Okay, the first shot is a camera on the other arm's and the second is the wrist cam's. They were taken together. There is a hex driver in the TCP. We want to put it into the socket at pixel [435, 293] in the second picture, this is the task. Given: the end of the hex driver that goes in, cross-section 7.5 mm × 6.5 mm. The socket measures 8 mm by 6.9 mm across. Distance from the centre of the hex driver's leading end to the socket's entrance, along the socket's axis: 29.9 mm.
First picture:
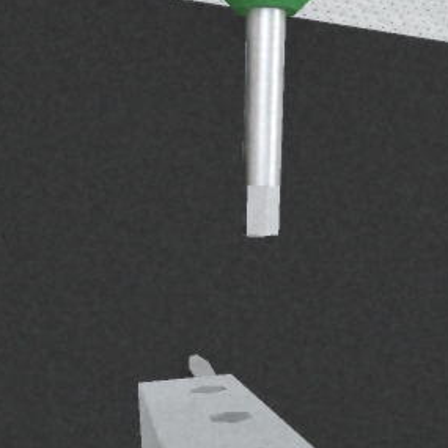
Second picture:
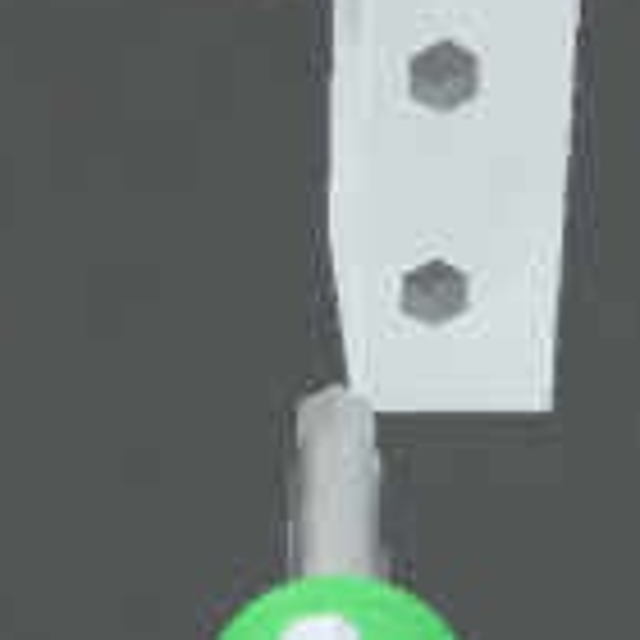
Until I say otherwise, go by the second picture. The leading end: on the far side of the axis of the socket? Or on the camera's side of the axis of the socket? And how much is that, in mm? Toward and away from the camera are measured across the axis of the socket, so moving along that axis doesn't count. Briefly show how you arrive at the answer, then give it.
The second picture: leading end at (335, 420), socket at (435, 293)
The first picture: leading end at (259, 236), socket at (207, 389)
Let g be the gap along the axis, d the offset away from the second picture's camera, and s the offset to the right in the second picture
s ≈ -11.4 mm
In the second picture it looks 8.9 mm out along the axis: 0.45 g + 0.89 d + 0.05 s = 8.9
In the first picture it looks 29.2 mm out along the axis: 0.98 g + 0.19 d - 0.07 s = 29.2
Solving: g = 29.8 mm, d = -4.4 mm
So: Camera's side, 4.4 mm
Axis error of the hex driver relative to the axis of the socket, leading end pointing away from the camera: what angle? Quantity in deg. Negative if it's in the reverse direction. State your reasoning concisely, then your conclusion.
Leading end at (335, 420)
30 mm back along its center line: (336, 582)
If it were straight, that would be at (359, 615)
The difference has a component of 35.1 px towards the camera
At about 11.26 px/mm, that's 35.1 / 11.26 = 3.1 mm
Its rear end leans asin(3.1 / 30) = 6° that way, so its leading end points away from the camera
So: 6
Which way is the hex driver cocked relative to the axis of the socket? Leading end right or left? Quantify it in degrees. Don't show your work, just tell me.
Right, 2 degrees
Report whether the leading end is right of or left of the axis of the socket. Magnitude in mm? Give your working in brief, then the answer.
Leading end at (335, 420), socket at (435, 293)
Gap along the axis ≈ 29.9 mm
Pushed straight in, it lands at (318, 276)
Its miss has a component of 111.8 px left
Scale that way ≈ 9.84 px/mm
Offset = 111.8 / 9.84 = 11.4 mm
So: Left, 11.4 mm
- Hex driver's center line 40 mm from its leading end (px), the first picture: (265, 26)
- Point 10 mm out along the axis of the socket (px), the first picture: (204, 339)
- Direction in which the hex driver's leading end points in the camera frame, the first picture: [-0.02, 0.99, 0.13]
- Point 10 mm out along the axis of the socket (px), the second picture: (445, 338)
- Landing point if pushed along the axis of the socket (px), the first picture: (267, 385)
